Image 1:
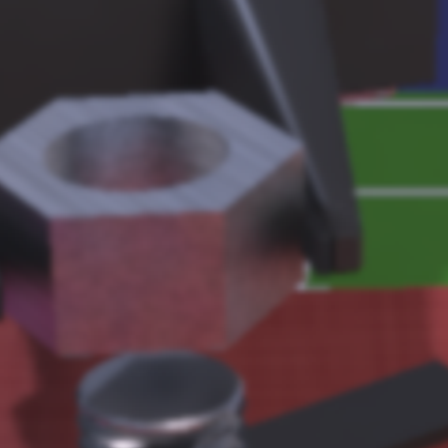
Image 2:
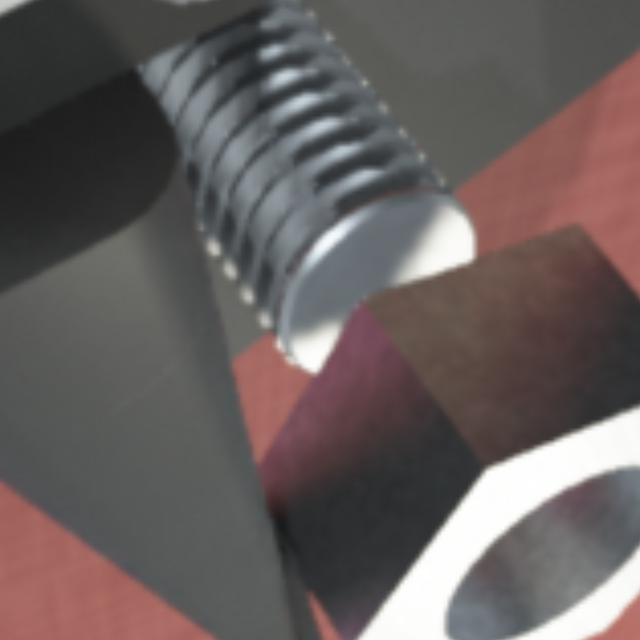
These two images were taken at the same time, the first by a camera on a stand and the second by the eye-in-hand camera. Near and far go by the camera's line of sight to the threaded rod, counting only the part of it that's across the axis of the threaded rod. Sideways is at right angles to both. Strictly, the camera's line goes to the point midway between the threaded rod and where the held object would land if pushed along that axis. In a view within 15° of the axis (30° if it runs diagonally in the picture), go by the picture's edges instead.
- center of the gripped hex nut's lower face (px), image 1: (141, 289)
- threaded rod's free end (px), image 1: (160, 385)
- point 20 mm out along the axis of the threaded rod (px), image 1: (154, 229)
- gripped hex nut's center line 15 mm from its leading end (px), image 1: (136, 169)
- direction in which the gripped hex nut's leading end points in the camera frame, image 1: [0.09, 0.86, 0.50]
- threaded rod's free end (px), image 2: (382, 293)
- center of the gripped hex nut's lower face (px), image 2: (443, 408)
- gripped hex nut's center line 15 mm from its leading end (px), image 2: (542, 543)
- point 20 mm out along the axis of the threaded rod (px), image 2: (508, 462)
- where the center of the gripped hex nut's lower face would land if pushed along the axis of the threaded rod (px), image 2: (365, 302)
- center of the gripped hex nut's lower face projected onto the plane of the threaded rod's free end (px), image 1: (145, 387)
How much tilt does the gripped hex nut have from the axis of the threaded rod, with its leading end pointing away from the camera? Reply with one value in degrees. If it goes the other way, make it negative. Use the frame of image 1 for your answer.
0.0
